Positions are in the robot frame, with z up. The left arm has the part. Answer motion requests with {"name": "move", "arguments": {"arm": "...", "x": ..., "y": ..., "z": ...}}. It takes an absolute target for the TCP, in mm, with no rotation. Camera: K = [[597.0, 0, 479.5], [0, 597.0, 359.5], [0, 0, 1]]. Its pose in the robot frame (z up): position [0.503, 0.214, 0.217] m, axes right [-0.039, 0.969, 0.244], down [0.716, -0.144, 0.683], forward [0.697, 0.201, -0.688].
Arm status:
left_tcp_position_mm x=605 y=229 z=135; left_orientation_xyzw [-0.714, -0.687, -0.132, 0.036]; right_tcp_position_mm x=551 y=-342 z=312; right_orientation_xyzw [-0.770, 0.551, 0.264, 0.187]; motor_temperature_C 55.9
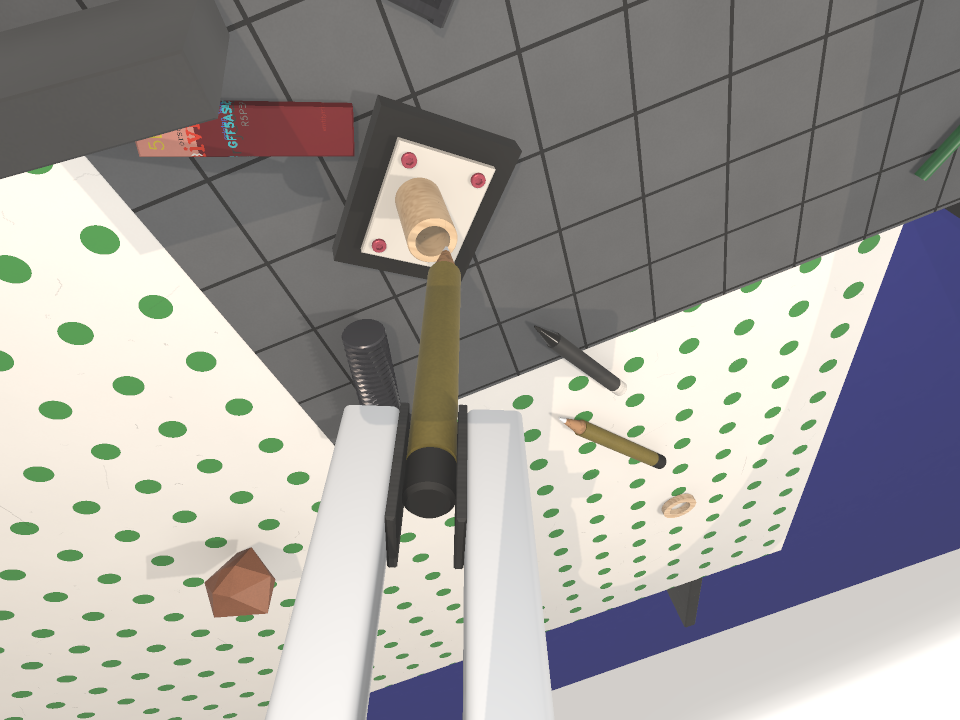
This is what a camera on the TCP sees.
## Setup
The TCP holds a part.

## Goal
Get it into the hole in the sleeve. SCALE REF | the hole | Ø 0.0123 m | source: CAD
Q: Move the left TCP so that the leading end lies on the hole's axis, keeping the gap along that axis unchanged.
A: {"name": "move", "arguments": {"arm": "left", "x": 605, "y": 225, "z": 135}}
